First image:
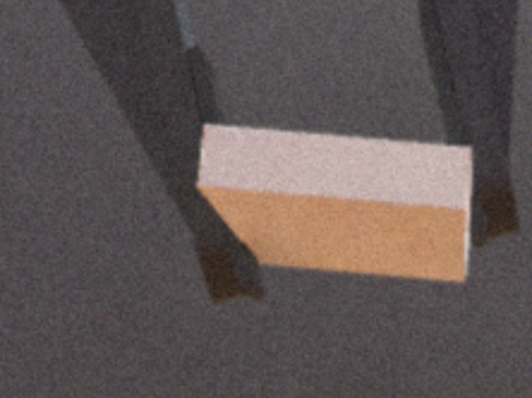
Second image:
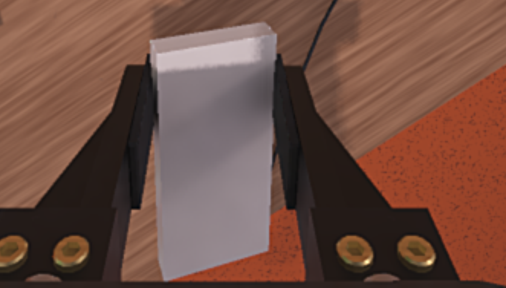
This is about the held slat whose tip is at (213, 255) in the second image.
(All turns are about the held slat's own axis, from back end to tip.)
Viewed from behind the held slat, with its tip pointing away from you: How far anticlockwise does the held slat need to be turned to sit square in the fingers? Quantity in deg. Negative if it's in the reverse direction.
-18

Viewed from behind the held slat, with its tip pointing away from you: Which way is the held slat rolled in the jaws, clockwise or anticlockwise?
Anticlockwise
